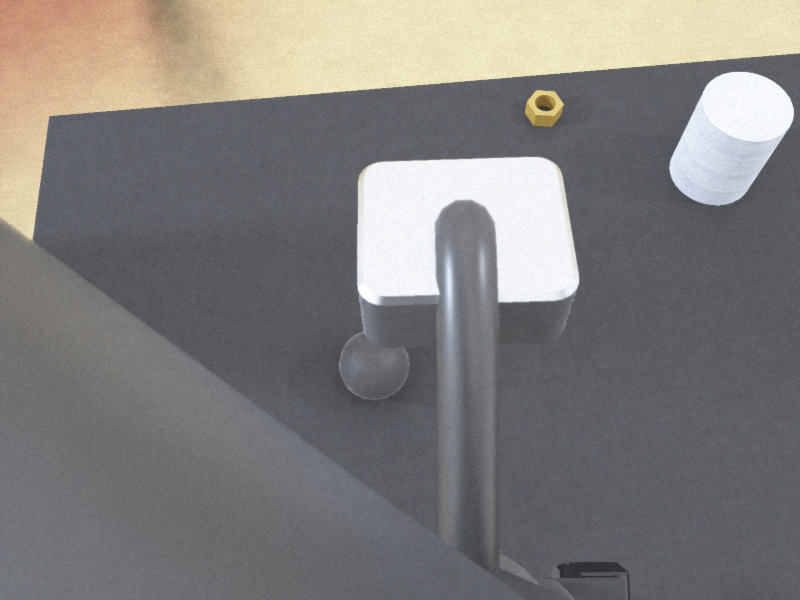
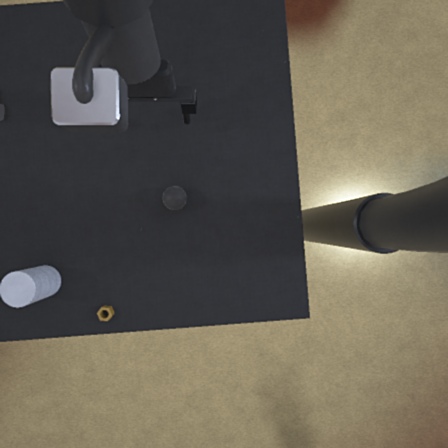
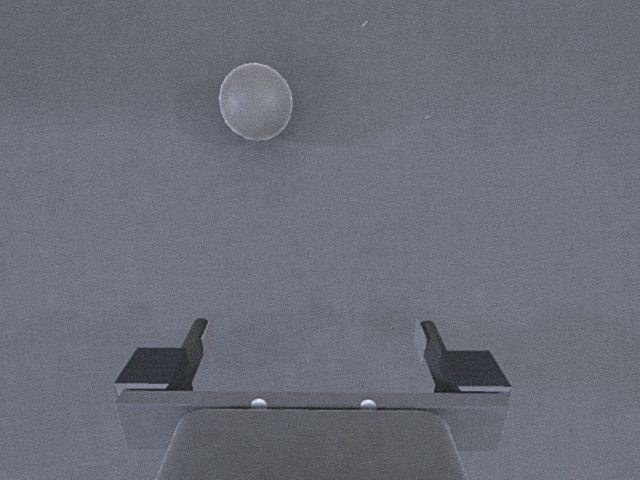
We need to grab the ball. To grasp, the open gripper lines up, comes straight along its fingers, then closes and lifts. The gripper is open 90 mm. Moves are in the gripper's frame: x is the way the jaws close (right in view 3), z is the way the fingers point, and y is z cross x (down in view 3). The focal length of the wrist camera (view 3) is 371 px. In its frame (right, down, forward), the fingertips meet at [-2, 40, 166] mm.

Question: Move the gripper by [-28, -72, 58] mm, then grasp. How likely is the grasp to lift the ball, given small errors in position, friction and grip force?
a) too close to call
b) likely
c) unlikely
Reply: c

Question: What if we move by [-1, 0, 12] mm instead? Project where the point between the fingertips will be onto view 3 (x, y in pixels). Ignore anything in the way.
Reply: [313, 313]

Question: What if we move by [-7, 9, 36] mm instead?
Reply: [301, 300]

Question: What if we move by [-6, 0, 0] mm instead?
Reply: [302, 329]
